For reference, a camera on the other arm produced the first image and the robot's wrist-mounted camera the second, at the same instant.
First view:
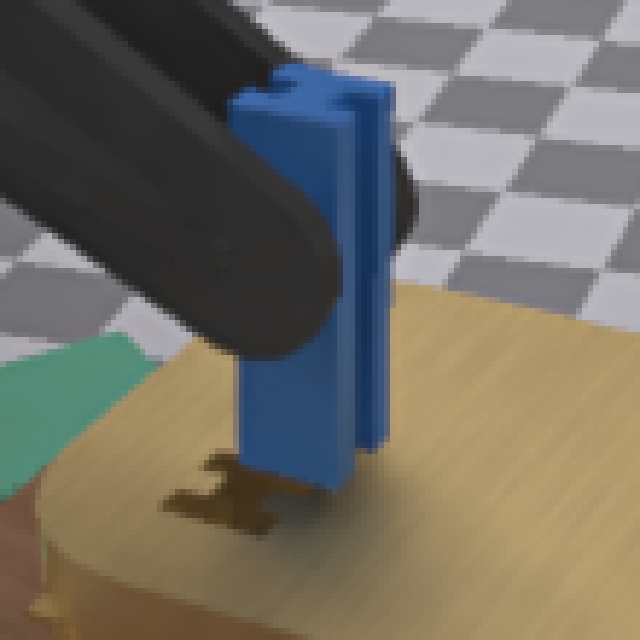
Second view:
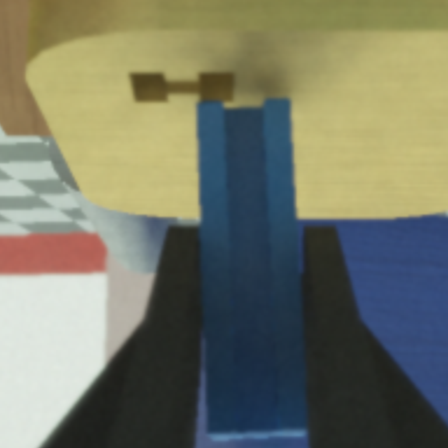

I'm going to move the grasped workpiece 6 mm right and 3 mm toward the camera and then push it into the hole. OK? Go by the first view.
Not yet. That move goes the wrong way. Tilt the grasped workpiece's tail end 2° left, pivoting on its tip. Move the grasped workpiece 6 mm left and 3 mm toward the camera. Then push it straight in.
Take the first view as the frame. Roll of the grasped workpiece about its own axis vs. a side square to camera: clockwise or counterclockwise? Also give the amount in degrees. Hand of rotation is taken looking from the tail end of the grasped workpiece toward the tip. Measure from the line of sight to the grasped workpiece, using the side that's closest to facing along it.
28° clockwise
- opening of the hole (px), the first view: [241, 492]
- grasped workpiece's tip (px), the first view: [314, 454]
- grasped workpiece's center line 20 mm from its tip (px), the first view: [313, 220]
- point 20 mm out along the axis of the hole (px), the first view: [226, 262]
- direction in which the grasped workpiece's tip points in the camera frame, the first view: [-0.02, 0.86, 0.51]
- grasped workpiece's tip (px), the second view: [243, 110]
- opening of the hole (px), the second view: [182, 87]
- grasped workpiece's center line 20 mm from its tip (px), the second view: [252, 322]
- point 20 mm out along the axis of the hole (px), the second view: [179, 303]
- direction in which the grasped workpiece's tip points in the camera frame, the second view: [-0.04, -0.97, 0.24]
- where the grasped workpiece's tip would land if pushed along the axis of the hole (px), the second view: [243, 98]
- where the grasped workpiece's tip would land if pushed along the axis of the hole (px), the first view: [314, 466]
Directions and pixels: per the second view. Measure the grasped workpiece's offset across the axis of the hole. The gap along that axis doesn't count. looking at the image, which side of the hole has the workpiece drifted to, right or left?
right
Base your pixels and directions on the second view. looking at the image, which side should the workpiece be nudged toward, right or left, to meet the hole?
left
